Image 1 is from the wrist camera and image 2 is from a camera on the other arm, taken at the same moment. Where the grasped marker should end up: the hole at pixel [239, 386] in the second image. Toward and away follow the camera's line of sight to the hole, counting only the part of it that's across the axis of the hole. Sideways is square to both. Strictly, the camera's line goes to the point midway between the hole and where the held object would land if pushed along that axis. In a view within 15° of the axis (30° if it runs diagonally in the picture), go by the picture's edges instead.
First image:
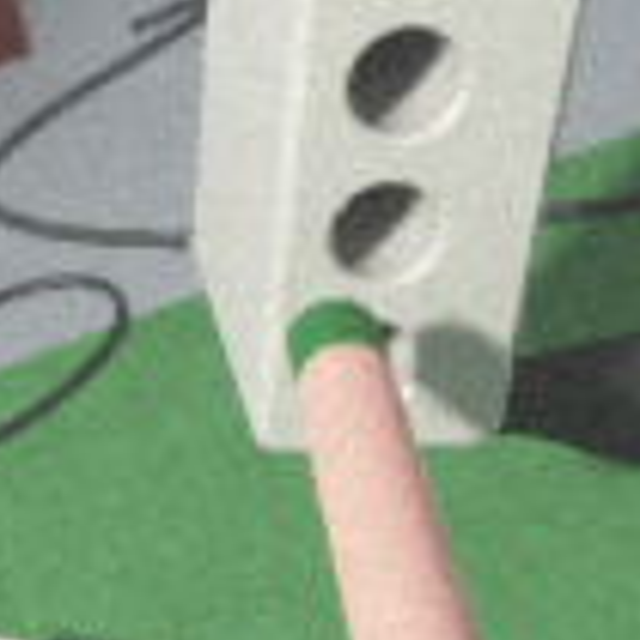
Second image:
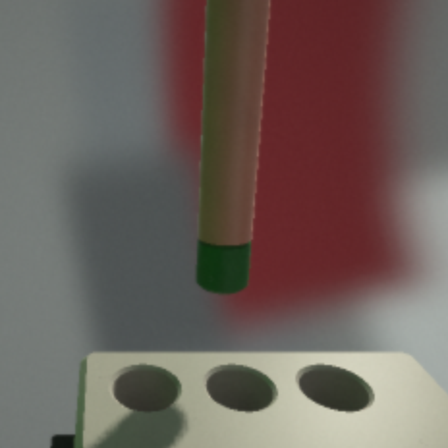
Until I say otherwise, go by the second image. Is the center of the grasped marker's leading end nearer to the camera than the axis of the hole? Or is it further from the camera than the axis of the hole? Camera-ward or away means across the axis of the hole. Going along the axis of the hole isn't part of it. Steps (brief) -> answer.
The second image: leading end at [221, 285], hole at [239, 386]
The first image: leading end at [332, 334], hole at [386, 235]
Let g be the gap along the axis, d the offset away from the second image's camera, and s the offset to the right in the second image
s ≈ -7.0 mm
In the second image it looks 22.4 mm out along the axis: 0.79 g + 0.61 d + 0.02 s = 22.4
In the first image it looks 7.9 mm out along the axis: 0.52 g - 0.64 d - 0.56 s = 7.9
Solving: g = 20.5 mm, d = 10.4 mm
So: further
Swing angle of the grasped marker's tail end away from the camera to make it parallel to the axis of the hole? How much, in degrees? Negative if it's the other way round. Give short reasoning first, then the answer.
If it were straight, the grasped marker would be seen about 63° from end-on
It's seen about 67° from end-on
Its tail end leans 67 - 63 = 4° further from the camera, so its leading end points nearer to the camera
So: -4
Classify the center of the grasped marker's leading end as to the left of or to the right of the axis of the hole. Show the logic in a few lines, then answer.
Leading end at [221, 285], hole at [239, 386]
Gap along the axis ≈ 20.4 mm
Pushed straight in, it lands at [213, 356]
Its miss has a component of 29.5 px to the left
Scale that way ≈ 4.23 px/mm
Offset = 29.5 / 4.23 = 7.0 mm
So: left
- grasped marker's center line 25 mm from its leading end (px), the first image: [362, 447]
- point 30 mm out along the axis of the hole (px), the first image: [447, 344]
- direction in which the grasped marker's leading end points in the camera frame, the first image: [0.00, -0.58, 0.81]
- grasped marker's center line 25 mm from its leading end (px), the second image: [227, 181]
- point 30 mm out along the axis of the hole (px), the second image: [256, 271]
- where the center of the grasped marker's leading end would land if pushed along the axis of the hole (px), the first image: [299, 261]
